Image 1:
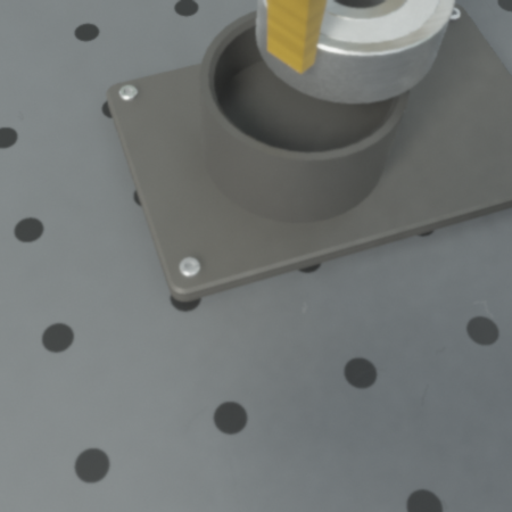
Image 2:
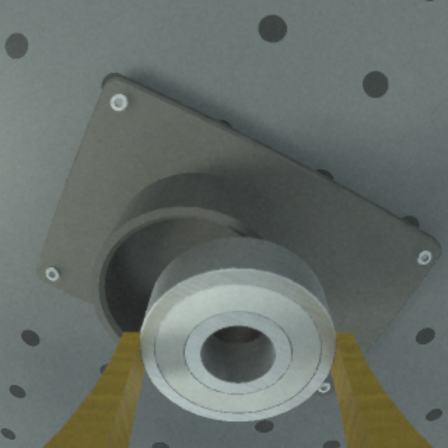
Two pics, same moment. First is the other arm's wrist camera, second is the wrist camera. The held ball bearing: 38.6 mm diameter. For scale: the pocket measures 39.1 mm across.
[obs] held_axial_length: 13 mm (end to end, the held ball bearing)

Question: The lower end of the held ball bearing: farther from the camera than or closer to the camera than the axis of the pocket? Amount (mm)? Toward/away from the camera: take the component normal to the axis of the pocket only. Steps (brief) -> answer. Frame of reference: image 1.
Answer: Image 1: leading end at [346, 34], pocket at [304, 76]
Image 2: leading end at [238, 317], pocket at [187, 300]
Let g be the gap along the axis, d the offset away from image 1's camera, and s the offset to the right in image 1
s ≈ 7.2 mm
In image 1 it looks 9.5 mm out along the axis: 0.7 g + 0.71 d - 0.02 s = 9.5
In image 2 it looks 1.9 mm out along the axis: 0.55 g - 0.58 d + 0.6 s = 1.9
Solving: g = 4.9 mm, d = 8.8 mm
Answer: 8.8 mm farther

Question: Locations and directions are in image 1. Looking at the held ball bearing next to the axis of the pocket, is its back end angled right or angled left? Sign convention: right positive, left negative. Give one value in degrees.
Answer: 0

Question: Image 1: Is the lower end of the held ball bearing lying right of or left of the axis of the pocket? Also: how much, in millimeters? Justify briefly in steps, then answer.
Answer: Leading end at [346, 34], pocket at [304, 76]
Gap along the axis ≈ 4.9 mm
Pushed straight in, it lands at [342, 52]
Its miss has a component of 33.3 px right
Scale that way ≈ 4.61 px/mm
Offset = 33.3 / 4.61 = 7.2 mm
Answer: 7.2 mm right
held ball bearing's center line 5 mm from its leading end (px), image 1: [350, 15]
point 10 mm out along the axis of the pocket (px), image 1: [309, 40]
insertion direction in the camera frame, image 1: [0.00, 0.46, 0.89]
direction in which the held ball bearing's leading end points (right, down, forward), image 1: [0.00, 0.46, 0.89]
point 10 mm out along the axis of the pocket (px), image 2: [183, 326]
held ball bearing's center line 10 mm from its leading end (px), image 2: [238, 345]
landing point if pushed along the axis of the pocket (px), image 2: [238, 305]
